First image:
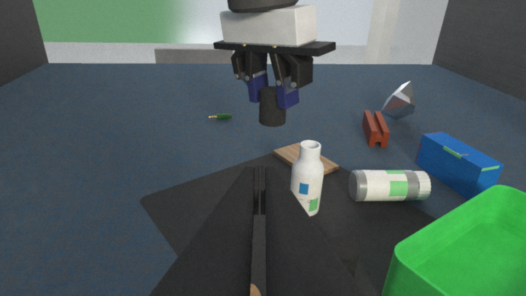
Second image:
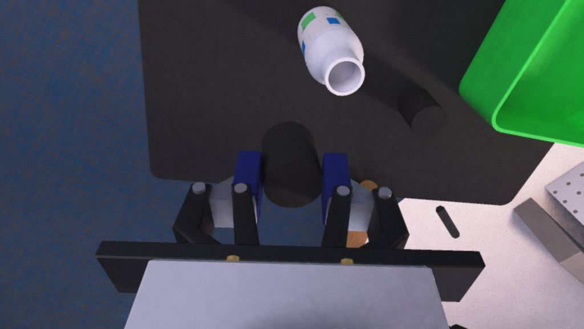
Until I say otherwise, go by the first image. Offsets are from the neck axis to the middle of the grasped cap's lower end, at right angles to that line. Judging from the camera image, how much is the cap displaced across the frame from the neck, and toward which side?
37.6 mm toward the left
